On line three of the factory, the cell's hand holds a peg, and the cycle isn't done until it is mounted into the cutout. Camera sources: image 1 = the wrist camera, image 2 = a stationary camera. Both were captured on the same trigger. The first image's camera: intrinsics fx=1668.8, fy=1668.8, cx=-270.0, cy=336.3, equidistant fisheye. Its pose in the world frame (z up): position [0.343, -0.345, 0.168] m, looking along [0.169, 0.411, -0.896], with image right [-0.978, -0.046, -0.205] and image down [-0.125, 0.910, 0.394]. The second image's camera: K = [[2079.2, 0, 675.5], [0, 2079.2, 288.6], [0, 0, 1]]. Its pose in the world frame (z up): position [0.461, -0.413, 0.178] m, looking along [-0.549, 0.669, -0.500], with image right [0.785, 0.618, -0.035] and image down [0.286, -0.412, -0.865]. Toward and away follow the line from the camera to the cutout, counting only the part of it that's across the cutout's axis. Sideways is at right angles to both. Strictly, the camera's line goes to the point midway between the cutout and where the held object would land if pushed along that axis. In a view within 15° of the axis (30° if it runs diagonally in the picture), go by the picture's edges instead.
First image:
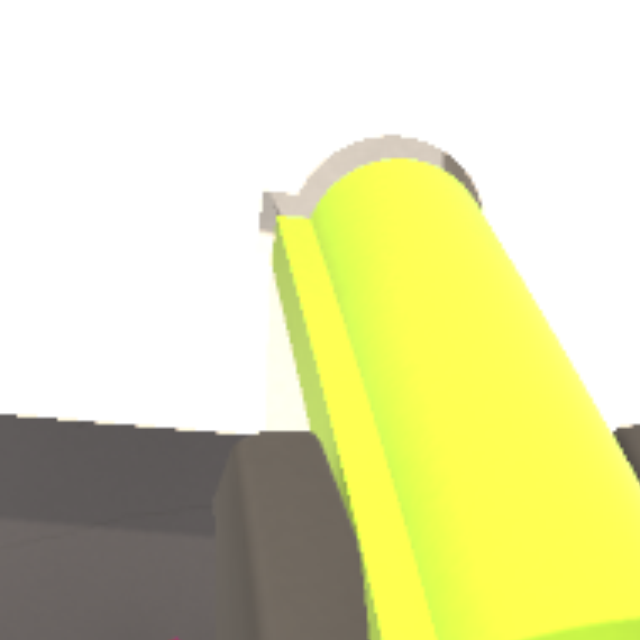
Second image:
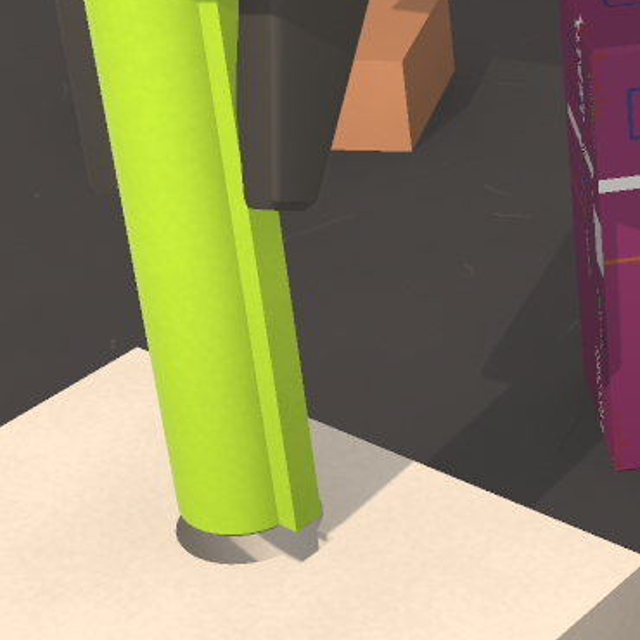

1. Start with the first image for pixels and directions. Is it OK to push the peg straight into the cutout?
Yes. It's lined up and straight, so guide it straight in.
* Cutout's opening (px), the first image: (387, 233)
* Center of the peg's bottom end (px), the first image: (393, 246)
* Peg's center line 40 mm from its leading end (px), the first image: (508, 521)
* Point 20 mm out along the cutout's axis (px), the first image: (436, 343)
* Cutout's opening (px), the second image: (249, 519)
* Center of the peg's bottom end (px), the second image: (246, 500)
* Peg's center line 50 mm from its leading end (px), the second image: (172, 49)
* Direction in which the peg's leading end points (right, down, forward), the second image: [0.03, 0.86, 0.50]
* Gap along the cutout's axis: 2.3 mm
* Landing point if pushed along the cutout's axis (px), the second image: (249, 518)
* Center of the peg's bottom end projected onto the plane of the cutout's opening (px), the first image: (388, 235)
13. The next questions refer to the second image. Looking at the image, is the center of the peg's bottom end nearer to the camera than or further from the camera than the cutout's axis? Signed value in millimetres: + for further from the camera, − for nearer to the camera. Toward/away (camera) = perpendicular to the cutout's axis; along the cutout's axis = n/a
0.2
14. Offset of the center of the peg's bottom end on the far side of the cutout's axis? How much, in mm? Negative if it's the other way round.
0.2
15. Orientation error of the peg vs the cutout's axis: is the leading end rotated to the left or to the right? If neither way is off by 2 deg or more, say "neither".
neither
